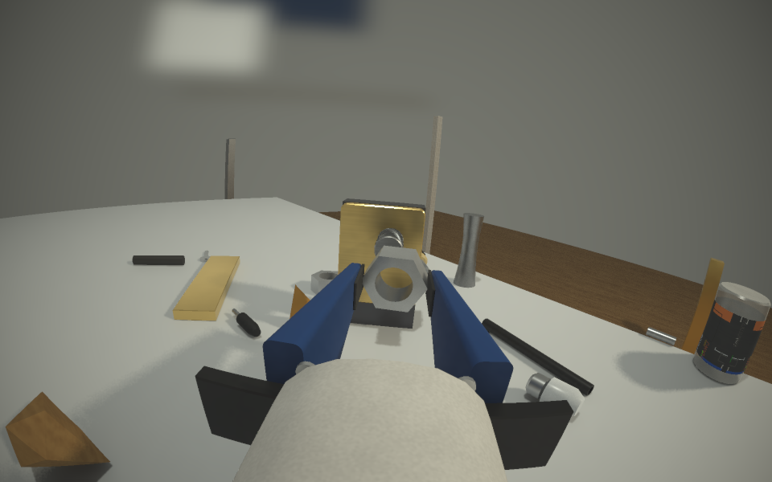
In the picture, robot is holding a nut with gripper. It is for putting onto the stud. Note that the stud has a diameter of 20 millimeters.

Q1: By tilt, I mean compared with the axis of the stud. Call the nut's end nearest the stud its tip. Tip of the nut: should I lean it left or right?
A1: Left.
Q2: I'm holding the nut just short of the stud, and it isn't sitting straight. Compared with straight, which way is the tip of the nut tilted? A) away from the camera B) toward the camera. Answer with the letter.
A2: B
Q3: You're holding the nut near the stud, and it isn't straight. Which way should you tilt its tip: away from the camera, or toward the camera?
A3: away
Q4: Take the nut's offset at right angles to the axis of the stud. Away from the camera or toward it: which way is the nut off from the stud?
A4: away
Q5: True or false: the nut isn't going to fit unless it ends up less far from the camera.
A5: True
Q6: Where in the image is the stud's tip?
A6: (388, 250)
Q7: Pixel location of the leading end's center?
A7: (397, 272)
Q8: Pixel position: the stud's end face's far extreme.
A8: (386, 263)
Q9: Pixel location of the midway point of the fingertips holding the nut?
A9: (395, 278)
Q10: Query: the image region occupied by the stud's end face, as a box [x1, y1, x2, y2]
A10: [375, 237, 402, 263]
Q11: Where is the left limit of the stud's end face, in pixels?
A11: (375, 248)
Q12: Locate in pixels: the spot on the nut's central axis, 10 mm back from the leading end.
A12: (395, 279)
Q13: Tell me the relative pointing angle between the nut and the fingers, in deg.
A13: 8.0°
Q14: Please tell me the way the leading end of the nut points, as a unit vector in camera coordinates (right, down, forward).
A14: [0.16, -0.32, 0.93]
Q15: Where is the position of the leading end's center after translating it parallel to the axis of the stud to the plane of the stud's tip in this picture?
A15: (398, 259)
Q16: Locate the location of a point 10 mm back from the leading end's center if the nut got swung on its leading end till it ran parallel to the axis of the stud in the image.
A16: (397, 278)
